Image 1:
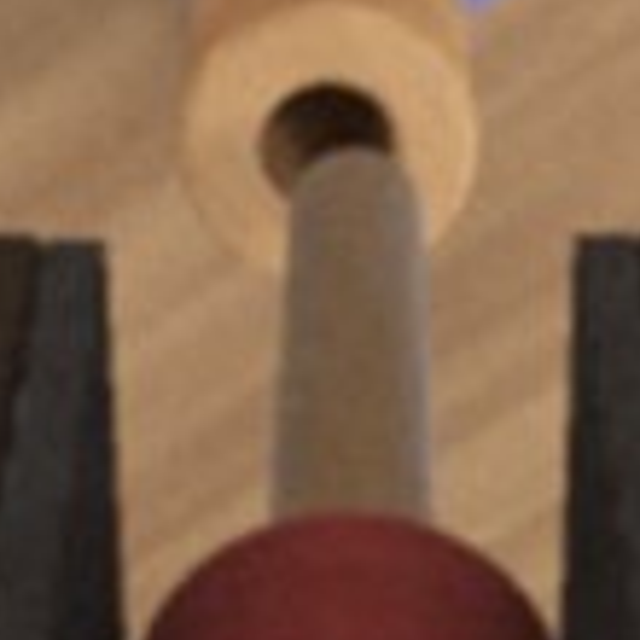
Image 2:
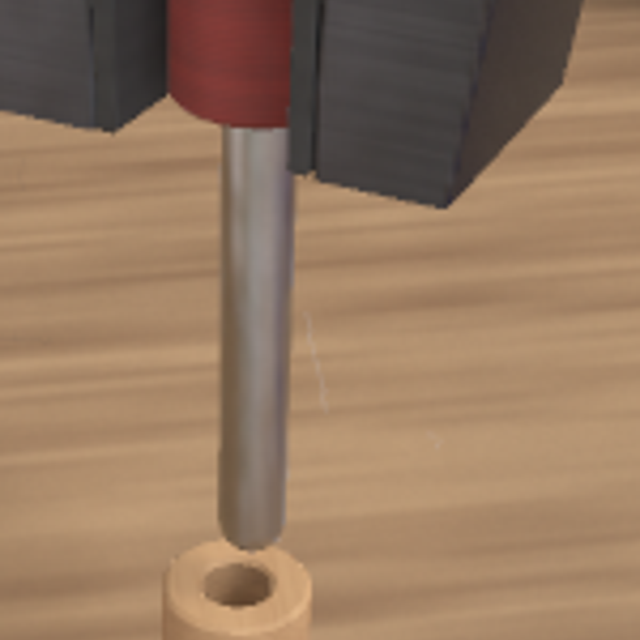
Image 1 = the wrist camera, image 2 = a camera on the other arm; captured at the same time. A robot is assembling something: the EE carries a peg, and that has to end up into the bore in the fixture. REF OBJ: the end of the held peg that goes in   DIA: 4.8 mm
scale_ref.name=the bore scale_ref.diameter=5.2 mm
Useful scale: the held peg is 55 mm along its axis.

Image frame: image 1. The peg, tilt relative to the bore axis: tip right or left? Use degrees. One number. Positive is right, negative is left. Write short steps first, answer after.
Tip at [357, 192]
20 mm back along its center line: [352, 445]
If it were straight, that would be at [362, 454]
The difference has a component of 9.5 px left
At about 33.18 px/mm, that's 9.5 / 33.18 = 0.3 mm
Its tail end leans asin(0.3 / 20) = 1° that way, so its tip points right
Answer: +1
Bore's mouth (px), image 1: [326, 151]
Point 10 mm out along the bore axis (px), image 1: [326, 264]
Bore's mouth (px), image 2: [236, 581]
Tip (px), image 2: [251, 544]
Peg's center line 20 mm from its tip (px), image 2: [256, 300]
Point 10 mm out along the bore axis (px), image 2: [239, 470]
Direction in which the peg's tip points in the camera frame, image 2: [0.02, 0.85, 0.53]
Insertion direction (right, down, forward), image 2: [0.01, 0.83, 0.55]
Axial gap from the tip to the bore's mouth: 3.8 mm
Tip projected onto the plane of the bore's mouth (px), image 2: [250, 586]
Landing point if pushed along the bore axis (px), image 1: [356, 151]
